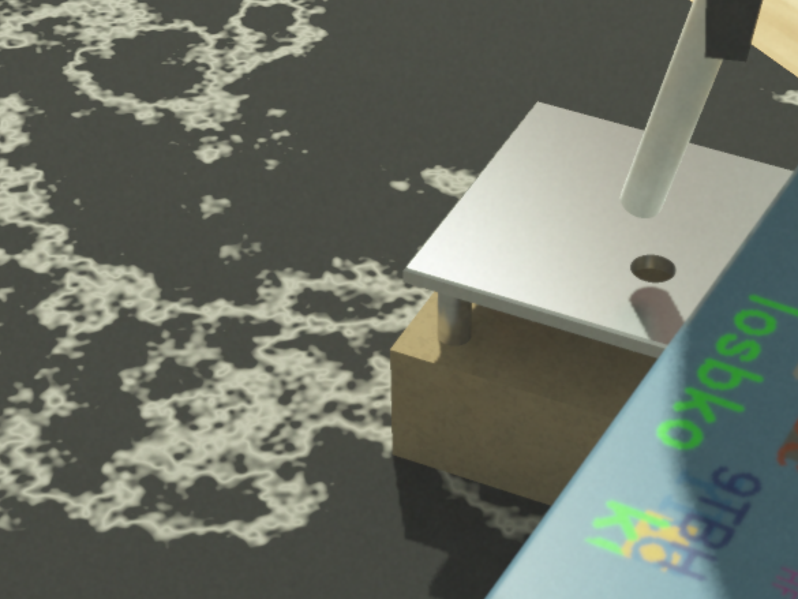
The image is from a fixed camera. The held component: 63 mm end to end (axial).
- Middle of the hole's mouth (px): (653, 268)
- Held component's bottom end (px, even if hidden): (639, 204)
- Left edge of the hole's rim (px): (630, 266)
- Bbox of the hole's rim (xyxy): [630, 254, 676, 282]
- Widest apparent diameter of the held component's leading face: 32 px
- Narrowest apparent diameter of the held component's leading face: 24 px
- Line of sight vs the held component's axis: 43 degrees
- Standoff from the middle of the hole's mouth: 9.4 mm
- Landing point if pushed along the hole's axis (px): (634, 258)
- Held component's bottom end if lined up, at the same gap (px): (658, 214)

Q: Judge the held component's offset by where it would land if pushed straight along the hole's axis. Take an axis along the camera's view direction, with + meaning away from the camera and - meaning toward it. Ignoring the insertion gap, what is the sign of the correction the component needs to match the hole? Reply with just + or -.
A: -

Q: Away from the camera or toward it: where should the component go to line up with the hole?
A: Toward it

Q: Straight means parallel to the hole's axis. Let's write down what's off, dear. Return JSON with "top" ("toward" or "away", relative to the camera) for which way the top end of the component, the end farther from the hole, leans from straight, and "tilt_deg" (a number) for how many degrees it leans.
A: {"top": "toward", "tilt_deg": 13}

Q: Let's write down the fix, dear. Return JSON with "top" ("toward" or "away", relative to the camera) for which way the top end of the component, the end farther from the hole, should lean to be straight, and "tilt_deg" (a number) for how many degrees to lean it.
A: {"top": "away", "tilt_deg": 13}

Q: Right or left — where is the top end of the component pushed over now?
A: It is pushed over to the right.

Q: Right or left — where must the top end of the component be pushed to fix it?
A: It must be pushed to the left.
